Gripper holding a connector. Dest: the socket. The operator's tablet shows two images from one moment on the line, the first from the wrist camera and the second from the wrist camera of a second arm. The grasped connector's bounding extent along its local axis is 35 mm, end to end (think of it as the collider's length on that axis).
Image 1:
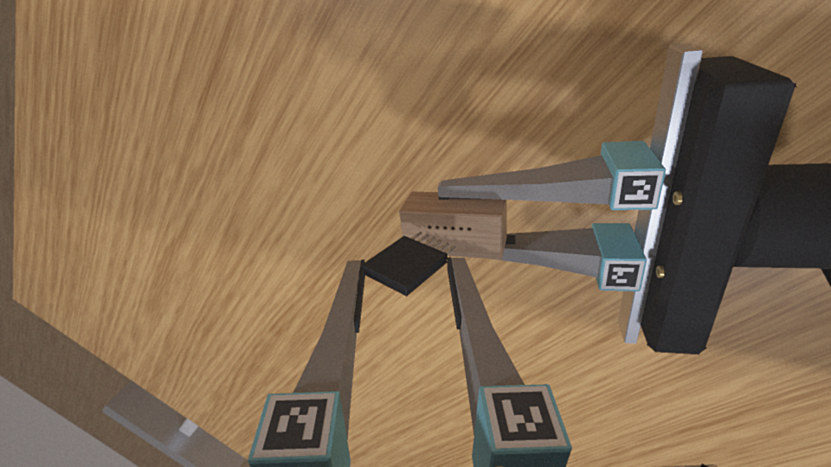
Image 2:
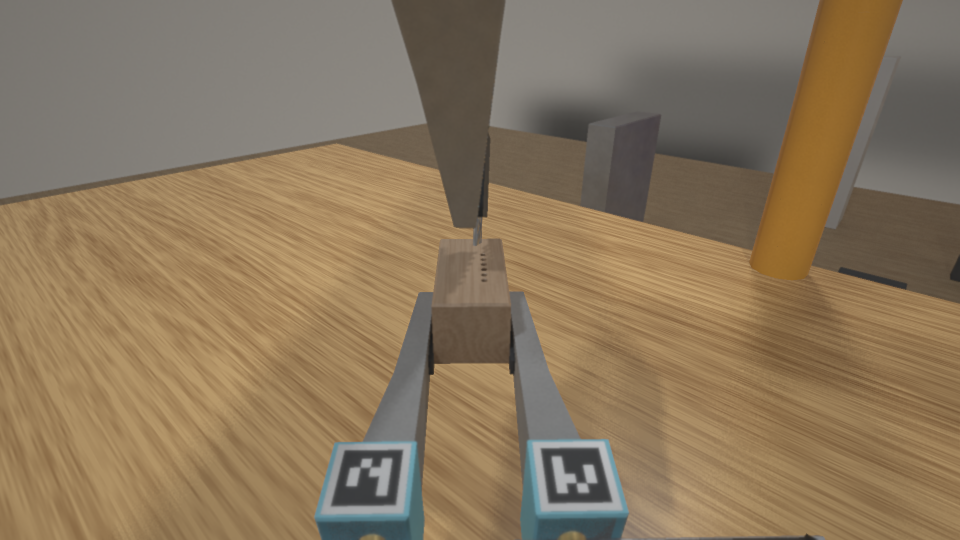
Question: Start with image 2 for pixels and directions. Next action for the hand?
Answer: Swing the connector's back end 22 deg to the near side, pivoting on its tip. Roll it 6 deg counterclockwise, as seen from its back end. Move the connector 2.1 mm right and 3.8 mm to the near side. Then guide it straight in.
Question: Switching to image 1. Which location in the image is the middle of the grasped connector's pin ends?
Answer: (437, 239)
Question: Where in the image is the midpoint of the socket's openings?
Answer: (449, 228)
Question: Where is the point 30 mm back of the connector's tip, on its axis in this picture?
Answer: (391, 274)
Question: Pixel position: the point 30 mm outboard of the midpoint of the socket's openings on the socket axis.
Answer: (432, 269)
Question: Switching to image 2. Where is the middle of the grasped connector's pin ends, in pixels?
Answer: (477, 244)
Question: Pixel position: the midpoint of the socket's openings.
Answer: (483, 266)
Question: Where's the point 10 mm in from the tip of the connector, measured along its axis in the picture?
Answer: (478, 212)
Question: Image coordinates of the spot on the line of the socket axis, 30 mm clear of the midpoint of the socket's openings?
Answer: (484, 174)
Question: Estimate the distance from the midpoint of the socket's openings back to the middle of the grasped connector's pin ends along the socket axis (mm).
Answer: 6.1 mm
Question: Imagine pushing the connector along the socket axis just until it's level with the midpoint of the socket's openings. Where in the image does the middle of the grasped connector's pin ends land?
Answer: (477, 261)
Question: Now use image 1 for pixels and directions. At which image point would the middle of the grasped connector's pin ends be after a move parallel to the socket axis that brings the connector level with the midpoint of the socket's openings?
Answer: (440, 231)
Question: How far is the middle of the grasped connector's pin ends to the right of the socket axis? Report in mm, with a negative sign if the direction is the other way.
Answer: -2.7
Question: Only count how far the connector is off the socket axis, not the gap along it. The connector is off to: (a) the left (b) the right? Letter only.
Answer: a
